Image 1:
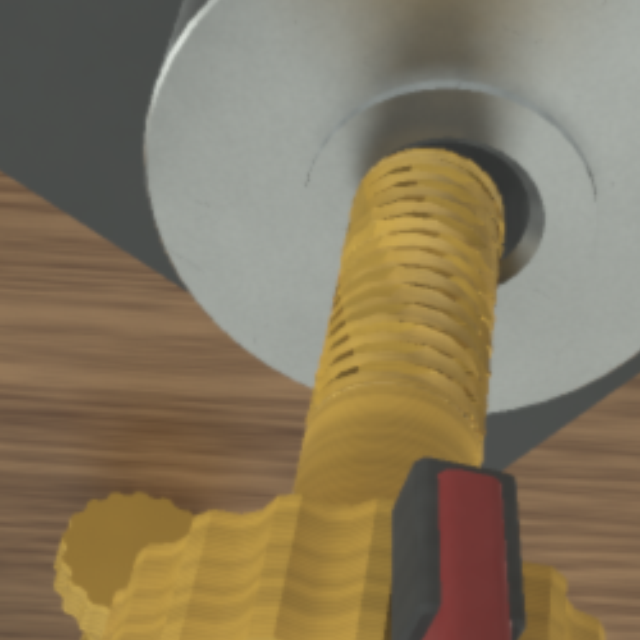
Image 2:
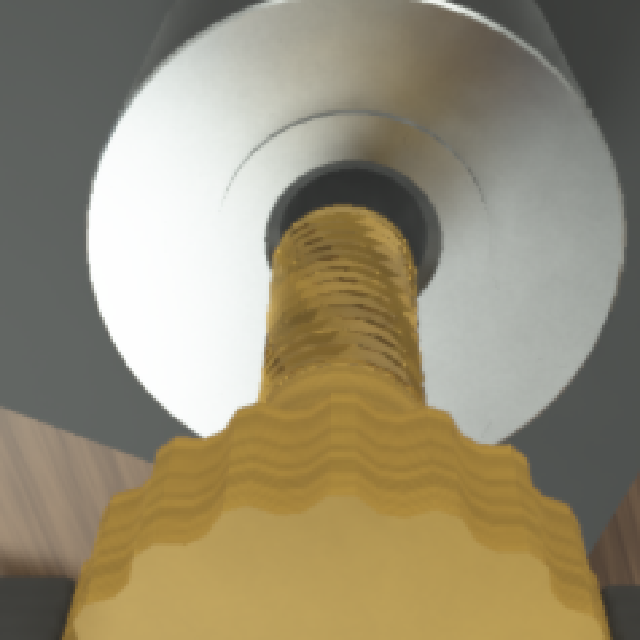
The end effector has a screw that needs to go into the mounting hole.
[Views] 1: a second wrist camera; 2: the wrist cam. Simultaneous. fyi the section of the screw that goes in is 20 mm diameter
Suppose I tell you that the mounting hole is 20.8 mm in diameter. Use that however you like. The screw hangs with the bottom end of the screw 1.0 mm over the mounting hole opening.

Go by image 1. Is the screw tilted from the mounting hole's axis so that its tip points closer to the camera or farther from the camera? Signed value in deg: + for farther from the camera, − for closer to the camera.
1
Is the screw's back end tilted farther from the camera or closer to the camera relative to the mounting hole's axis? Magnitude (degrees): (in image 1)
closer, 1 deg
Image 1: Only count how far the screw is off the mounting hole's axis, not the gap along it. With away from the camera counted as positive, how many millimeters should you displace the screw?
2 mm
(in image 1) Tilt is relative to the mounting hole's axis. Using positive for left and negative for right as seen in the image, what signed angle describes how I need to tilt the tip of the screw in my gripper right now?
2°
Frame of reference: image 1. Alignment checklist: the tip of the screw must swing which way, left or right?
left
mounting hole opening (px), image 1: [449, 221]
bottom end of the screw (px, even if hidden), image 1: [429, 211]
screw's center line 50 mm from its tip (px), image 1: [385, 498]
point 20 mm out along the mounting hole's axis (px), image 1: [440, 324]
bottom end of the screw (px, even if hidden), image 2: [343, 266]
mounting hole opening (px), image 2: [353, 243]
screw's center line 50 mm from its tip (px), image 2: [340, 477]
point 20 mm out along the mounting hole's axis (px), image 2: [353, 307]
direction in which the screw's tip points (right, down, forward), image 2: [0.01, -0.41, 0.91]
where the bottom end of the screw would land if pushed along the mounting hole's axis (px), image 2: [343, 263]
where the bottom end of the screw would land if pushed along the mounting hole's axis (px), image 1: [429, 206]
